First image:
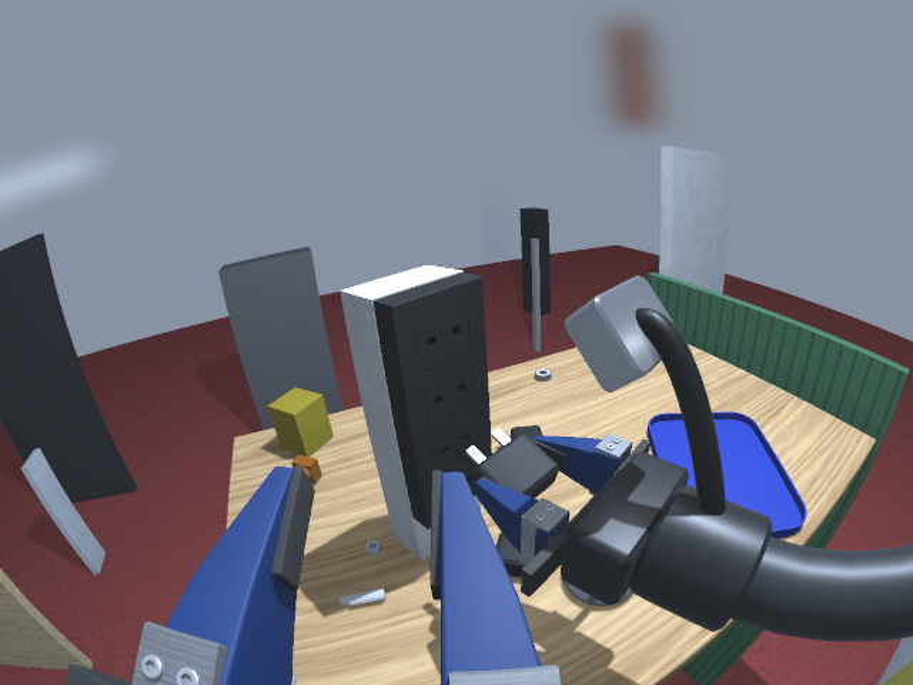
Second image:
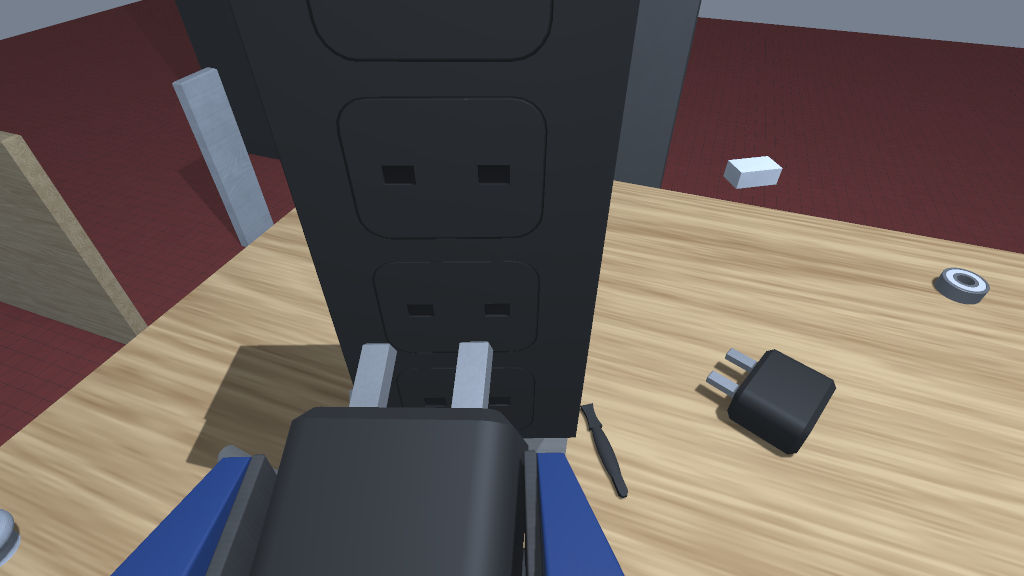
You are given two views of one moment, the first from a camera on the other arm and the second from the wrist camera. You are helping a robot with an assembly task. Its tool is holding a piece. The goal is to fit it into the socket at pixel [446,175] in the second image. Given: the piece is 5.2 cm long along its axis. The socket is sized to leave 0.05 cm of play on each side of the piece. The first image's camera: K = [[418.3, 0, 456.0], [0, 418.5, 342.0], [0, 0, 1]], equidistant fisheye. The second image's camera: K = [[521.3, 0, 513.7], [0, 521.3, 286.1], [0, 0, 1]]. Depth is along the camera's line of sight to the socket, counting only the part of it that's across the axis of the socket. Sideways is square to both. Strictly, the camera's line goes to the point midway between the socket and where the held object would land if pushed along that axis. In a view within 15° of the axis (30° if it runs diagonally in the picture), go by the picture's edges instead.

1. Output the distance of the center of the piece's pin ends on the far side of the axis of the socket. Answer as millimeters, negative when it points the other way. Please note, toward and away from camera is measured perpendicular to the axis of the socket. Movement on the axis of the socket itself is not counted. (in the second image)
23

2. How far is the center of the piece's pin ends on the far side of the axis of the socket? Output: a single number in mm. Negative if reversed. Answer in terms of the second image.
23

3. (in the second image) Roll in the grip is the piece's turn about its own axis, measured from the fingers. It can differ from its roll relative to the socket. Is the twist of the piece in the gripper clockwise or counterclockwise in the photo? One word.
counterclockwise

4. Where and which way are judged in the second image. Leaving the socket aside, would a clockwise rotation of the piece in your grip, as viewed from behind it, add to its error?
No

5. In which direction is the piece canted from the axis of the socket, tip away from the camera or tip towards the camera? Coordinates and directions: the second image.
Towards

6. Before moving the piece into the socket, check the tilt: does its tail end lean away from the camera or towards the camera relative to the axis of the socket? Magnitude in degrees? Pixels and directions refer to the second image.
20° away

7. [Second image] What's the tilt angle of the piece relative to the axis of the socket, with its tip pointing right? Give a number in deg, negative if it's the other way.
1

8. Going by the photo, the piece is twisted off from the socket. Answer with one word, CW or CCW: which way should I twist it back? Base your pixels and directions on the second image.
CW

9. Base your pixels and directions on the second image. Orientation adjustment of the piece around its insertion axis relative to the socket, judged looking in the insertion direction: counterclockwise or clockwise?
clockwise

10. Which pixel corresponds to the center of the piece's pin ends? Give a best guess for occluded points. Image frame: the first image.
(482, 439)

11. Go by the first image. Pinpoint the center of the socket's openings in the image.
(450, 393)

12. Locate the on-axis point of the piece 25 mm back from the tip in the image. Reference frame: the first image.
(506, 465)

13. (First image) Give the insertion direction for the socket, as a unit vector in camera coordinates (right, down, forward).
[-0.69, -0.23, 0.69]

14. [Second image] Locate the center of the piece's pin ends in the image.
(427, 345)

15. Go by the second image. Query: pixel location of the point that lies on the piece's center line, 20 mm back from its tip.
(412, 439)

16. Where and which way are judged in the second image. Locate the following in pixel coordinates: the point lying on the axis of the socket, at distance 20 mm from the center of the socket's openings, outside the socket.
(438, 224)

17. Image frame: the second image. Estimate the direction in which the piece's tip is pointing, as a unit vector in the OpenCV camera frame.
[0.07, -0.87, 0.48]

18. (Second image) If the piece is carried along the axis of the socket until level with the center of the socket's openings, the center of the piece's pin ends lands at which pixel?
(440, 253)

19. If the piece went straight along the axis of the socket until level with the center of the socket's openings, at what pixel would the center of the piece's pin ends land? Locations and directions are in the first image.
(449, 422)
